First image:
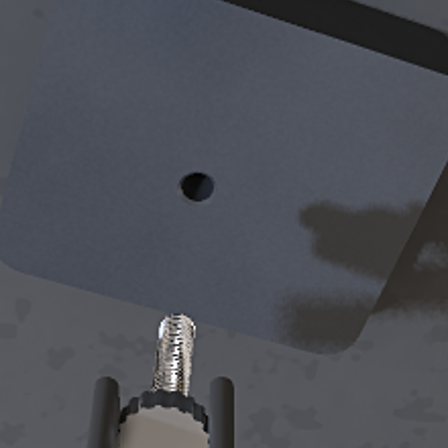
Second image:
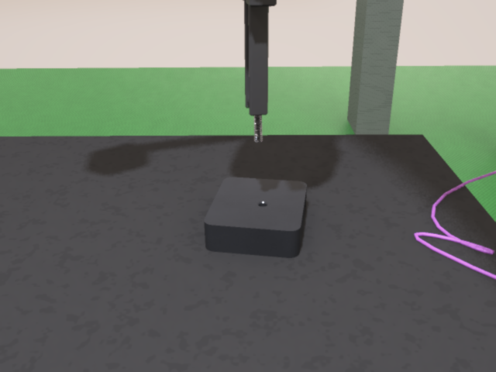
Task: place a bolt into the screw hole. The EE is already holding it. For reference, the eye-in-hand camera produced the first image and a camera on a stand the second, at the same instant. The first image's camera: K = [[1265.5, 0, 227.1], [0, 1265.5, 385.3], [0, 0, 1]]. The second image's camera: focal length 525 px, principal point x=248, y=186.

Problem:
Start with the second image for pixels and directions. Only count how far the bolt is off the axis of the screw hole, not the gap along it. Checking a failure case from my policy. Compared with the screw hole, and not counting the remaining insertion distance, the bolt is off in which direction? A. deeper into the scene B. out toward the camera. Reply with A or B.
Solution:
B
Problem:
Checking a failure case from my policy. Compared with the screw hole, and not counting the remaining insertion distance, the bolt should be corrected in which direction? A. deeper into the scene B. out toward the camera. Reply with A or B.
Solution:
A
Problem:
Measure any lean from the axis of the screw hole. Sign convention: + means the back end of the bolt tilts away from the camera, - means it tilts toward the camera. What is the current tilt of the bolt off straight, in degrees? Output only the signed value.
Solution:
-3
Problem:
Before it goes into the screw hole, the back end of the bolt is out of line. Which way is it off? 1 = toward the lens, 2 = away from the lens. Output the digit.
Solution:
1
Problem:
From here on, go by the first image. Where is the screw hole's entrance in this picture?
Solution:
x=197, y=189
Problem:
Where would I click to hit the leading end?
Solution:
x=177, y=327
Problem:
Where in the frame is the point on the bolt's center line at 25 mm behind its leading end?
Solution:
x=163, y=439
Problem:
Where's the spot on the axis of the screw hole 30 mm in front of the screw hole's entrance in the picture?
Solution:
x=193, y=288
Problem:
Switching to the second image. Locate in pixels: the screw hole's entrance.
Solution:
x=262, y=204
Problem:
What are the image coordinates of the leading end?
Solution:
x=258, y=141
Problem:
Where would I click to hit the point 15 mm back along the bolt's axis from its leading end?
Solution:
x=257, y=117
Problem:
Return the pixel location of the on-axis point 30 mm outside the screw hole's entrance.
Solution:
x=262, y=161
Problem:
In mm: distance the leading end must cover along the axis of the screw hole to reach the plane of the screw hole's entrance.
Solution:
44.6 mm
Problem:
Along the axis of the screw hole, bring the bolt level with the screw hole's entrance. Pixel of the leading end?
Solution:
x=258, y=206
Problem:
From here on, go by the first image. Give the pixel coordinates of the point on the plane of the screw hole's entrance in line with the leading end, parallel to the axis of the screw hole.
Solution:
x=185, y=172
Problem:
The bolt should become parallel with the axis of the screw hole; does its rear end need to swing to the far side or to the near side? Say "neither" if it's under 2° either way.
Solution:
neither
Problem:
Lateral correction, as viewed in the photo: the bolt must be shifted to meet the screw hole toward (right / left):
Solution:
Right
